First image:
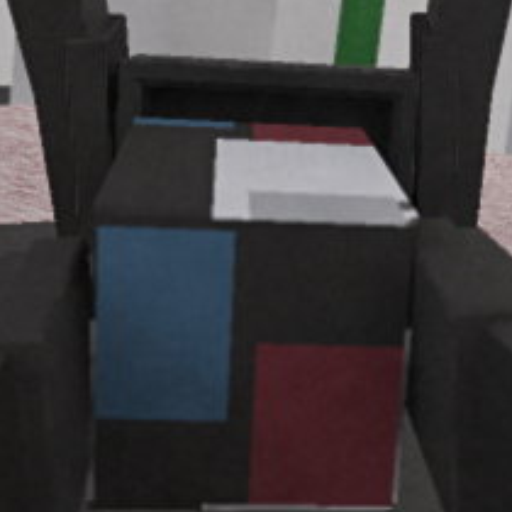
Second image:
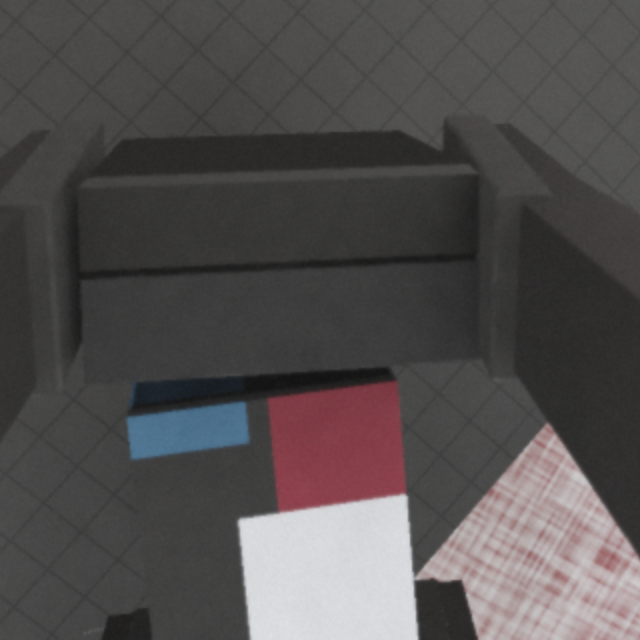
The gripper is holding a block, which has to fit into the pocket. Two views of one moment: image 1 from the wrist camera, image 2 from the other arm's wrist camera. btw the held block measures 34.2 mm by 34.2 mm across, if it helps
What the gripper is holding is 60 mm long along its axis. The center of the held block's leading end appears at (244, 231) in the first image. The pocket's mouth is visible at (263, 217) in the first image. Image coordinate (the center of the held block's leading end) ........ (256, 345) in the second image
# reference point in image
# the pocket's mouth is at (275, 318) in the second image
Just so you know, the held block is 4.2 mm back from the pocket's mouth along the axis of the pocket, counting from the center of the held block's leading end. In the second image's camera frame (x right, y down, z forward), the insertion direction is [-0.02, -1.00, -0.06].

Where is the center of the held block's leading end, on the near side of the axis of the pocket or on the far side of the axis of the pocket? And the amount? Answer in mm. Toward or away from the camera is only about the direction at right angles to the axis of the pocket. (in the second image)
far side, 1.5 mm

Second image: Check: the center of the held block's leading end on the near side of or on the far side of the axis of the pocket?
far side

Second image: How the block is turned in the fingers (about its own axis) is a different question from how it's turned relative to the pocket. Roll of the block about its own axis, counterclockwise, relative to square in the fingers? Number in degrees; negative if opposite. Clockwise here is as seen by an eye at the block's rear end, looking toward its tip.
-5

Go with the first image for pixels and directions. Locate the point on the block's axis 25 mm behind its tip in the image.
(246, 277)

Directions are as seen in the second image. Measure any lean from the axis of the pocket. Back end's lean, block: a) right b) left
a

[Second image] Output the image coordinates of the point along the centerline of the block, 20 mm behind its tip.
(269, 477)

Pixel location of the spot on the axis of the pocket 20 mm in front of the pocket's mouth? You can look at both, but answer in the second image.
(278, 456)

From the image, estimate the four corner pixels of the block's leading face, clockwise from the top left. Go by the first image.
(139, 121), (356, 132), (343, 335), (134, 329)

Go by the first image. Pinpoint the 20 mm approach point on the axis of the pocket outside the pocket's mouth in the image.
(257, 242)

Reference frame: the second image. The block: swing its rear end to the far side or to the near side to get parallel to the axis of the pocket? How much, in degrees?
near side, 3°

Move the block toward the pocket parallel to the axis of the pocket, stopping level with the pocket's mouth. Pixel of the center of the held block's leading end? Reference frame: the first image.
(246, 226)

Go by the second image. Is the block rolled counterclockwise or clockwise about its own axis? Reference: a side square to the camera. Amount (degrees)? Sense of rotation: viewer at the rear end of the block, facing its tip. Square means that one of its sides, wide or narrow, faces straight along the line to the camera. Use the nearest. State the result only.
clockwise, 1°

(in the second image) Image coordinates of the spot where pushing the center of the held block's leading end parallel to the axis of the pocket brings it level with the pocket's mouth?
(255, 316)

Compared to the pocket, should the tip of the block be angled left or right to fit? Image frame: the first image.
Right.

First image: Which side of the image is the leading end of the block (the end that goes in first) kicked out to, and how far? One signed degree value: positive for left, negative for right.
4°
